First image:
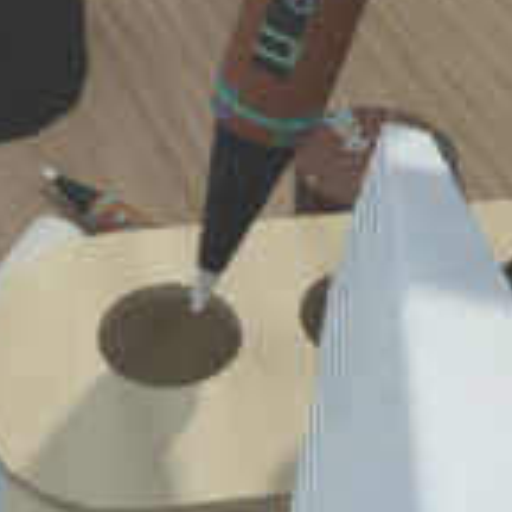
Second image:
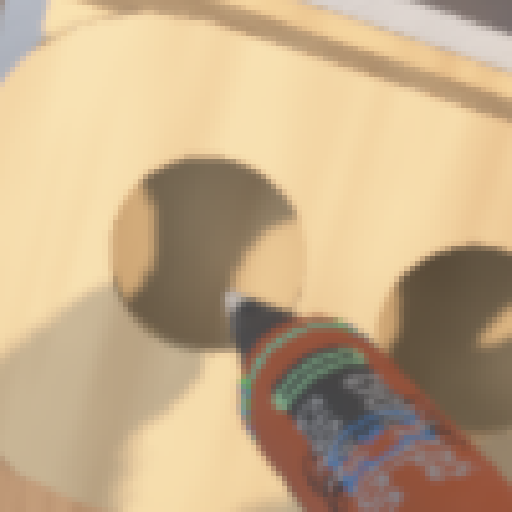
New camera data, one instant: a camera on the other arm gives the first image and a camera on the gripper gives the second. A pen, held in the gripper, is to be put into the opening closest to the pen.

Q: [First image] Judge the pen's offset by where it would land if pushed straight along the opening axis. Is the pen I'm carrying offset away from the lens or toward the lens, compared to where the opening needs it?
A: It's offset toward the lens.

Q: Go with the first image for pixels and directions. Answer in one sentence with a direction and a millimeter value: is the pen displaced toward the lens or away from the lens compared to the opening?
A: It is displaced 1.1 mm toward the lens.

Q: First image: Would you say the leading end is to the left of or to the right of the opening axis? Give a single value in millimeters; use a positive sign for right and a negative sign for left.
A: +2.8

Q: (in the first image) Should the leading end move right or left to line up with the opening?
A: left

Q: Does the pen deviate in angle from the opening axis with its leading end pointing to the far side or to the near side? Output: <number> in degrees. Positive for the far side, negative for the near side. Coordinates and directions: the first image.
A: -4
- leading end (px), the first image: [195, 308]
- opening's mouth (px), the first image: [169, 333]
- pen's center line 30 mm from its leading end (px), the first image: [278, 72]
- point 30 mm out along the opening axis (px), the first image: [163, 112]
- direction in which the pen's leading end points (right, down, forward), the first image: [-0.30, 0.76, 0.58]
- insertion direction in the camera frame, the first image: [-0.04, 0.73, 0.68]
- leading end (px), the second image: [232, 297]
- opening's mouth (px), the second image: [208, 256]
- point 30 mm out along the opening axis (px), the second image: [179, 350]
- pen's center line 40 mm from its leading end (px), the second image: [369, 459]
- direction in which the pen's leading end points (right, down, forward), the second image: [-0.27, -0.45, 0.85]
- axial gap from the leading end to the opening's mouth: 4.9 mm
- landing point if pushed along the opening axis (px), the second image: [235, 283]
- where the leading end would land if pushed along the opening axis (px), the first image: [196, 340]
